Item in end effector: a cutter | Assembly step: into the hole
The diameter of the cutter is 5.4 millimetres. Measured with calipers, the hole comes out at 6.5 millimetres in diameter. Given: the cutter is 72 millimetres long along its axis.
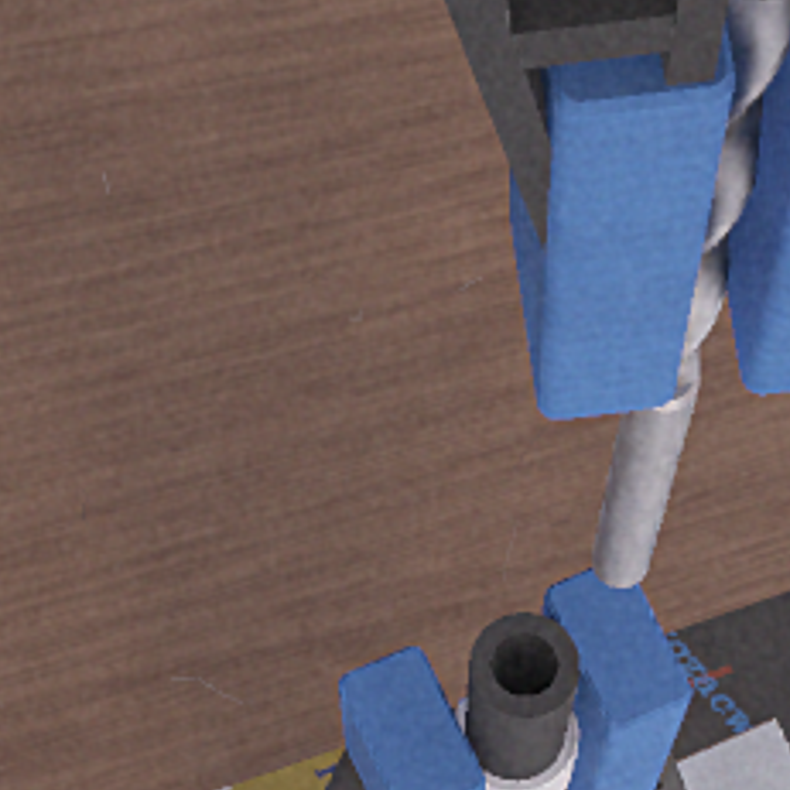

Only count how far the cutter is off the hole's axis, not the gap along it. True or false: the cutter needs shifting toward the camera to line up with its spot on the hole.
True
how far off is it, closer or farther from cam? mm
farther, 8 mm
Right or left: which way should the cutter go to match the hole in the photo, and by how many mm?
Left, 7 mm
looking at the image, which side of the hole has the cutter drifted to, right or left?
right
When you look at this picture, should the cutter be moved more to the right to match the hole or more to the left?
left
